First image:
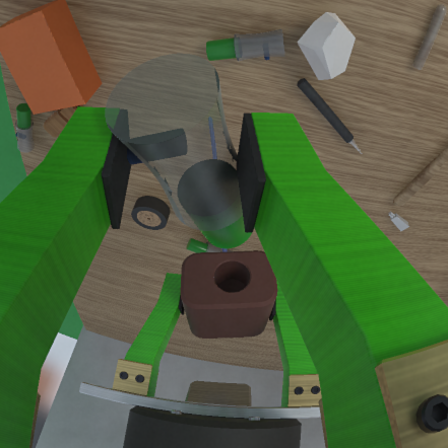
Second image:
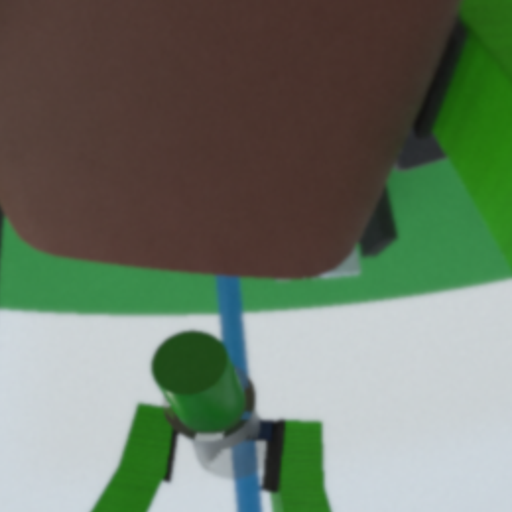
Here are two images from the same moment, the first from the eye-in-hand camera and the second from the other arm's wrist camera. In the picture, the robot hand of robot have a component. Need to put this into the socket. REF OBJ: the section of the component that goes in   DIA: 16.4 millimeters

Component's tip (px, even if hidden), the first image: [228, 224]
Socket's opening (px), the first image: [232, 275]
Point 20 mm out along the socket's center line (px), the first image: [232, 256]
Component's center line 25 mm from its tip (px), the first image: [209, 188]
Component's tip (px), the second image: [188, 361]
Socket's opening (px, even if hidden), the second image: [176, 163]
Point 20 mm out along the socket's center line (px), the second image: [178, 225]
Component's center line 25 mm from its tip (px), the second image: [210, 402]
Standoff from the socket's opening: 64.3 mm
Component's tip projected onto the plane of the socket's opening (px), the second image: [185, 245]
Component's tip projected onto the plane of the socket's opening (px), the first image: [227, 298]
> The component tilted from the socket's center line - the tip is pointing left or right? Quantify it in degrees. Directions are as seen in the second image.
10.6° left
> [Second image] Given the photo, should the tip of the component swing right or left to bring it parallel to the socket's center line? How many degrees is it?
10.6° right
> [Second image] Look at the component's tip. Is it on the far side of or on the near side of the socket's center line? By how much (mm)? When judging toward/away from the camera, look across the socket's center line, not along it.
12.1 mm to the near side
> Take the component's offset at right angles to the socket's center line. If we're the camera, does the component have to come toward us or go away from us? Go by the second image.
away from us
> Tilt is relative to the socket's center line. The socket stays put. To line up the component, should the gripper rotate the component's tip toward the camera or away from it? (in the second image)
Rotate the tip 11.7° toward the camera.
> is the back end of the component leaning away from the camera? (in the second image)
no
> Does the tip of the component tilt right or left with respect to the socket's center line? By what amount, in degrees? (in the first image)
11.5° right
